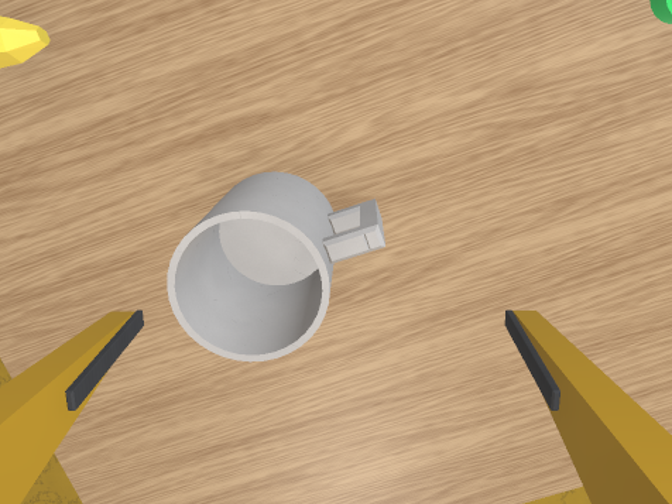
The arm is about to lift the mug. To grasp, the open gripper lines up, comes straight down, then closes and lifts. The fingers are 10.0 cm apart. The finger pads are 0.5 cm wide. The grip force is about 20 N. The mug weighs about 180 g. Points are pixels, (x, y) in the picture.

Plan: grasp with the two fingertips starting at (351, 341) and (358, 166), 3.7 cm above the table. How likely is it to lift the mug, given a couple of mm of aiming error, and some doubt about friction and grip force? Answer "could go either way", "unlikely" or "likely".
likely
